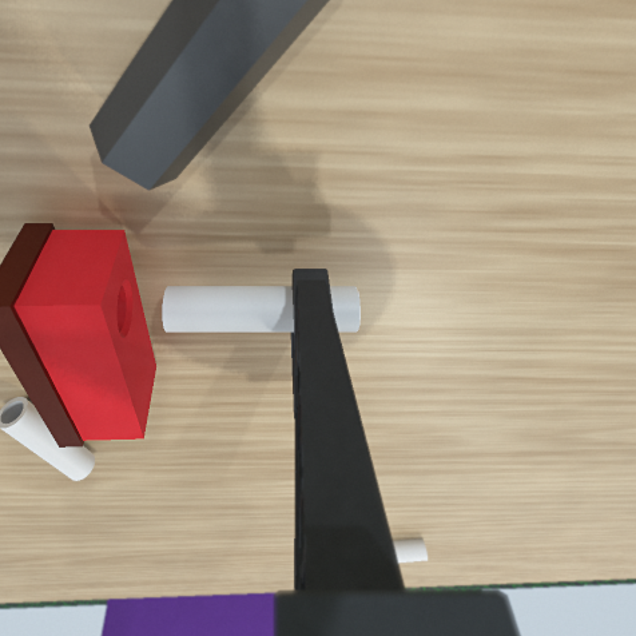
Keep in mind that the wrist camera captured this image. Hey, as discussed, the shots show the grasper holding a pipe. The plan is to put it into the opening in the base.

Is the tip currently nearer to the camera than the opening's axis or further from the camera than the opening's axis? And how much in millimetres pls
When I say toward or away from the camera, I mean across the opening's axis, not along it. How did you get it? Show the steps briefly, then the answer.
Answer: Tip at (167, 308), opening at (125, 308)
Gap along the axis ≈ 13.9 mm
Pushed straight in, it lands at (124, 309)
Its miss has a component of 0.7 px nearer to the camera
Scale that way ≈ 0.83 px/mm
Offset = 0.7 / 0.83 = 0.8 mm
So: 0.8 mm nearer
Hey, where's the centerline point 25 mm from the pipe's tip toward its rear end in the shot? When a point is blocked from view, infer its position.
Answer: (244, 308)
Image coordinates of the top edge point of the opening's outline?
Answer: (126, 284)
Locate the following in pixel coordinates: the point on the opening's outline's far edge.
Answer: (131, 308)
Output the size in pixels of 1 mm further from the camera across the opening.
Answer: 0.8
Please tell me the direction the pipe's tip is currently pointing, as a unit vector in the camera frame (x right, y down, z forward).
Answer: [-1.00, 0.00, 0.00]
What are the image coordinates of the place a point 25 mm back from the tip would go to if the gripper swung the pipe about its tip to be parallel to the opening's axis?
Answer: (244, 307)
